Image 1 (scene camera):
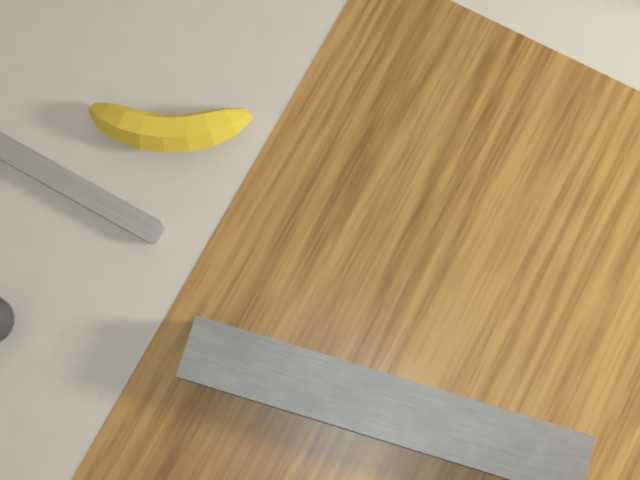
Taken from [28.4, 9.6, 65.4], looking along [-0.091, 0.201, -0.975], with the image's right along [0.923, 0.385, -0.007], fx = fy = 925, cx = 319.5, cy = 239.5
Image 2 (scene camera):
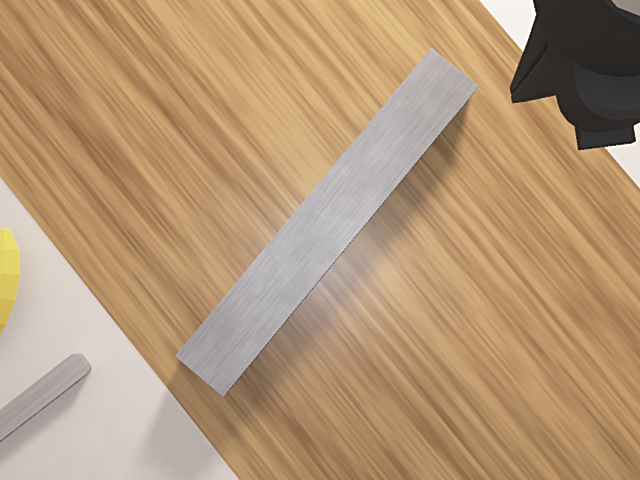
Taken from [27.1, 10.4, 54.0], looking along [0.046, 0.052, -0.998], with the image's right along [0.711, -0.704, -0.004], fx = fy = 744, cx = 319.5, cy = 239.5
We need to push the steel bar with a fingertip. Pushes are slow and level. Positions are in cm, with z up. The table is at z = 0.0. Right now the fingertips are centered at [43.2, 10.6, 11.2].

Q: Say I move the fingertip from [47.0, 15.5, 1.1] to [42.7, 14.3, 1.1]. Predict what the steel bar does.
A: It slides along with almost no turn.
